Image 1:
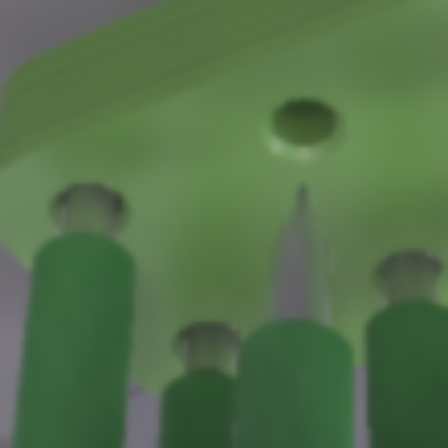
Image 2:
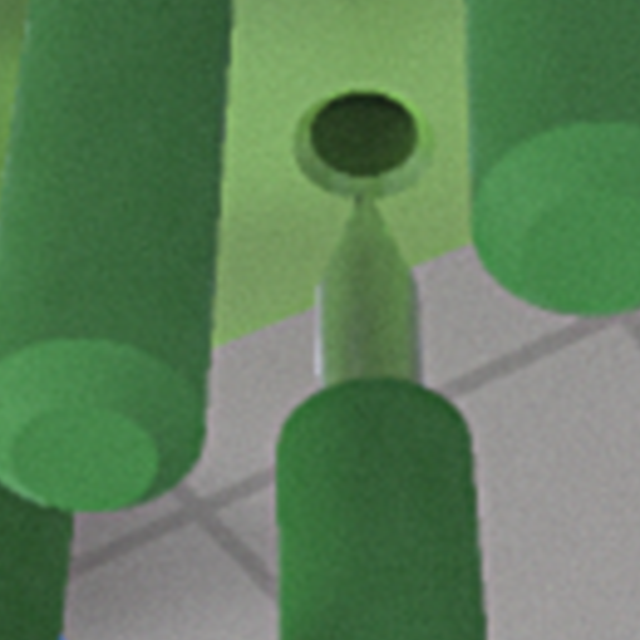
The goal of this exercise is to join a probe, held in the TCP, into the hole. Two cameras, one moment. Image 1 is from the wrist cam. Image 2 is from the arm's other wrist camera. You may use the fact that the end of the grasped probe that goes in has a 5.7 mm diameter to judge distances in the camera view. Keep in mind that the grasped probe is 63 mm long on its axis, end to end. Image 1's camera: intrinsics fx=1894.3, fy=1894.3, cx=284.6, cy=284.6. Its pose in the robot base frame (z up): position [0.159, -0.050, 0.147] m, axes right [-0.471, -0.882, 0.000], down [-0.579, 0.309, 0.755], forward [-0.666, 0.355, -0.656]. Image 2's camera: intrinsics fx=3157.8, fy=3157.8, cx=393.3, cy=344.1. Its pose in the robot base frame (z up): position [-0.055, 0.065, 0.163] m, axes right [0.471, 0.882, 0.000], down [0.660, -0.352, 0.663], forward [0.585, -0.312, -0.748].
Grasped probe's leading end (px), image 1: (303, 187)
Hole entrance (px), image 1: (303, 130)
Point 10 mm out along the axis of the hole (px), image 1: (304, 205)
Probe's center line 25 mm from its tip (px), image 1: (294, 394)
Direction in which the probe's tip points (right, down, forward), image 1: [0.03, -0.75, 0.66]
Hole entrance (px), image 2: (363, 144)
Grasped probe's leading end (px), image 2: (363, 197)
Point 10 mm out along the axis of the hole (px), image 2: (362, 253)
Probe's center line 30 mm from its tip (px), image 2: (380, 575)
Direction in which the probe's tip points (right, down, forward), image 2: [-0.03, -0.67, 0.74]
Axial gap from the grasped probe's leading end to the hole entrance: 6.5 mm
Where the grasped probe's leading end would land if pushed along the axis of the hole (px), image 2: (364, 128)
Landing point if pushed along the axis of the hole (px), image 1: (302, 139)
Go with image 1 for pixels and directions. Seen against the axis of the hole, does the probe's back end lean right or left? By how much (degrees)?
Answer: Left, 2 degrees
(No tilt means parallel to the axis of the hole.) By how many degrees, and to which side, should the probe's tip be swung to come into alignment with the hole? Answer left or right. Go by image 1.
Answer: 2 degrees, left
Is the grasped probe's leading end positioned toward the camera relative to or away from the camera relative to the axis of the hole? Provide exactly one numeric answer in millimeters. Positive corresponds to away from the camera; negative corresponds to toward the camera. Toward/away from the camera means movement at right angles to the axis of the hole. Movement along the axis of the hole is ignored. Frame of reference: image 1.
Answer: 1.2
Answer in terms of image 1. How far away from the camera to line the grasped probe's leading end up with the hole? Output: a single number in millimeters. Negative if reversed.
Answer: -1.2
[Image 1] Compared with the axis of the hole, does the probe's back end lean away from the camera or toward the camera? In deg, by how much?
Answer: 0 degrees
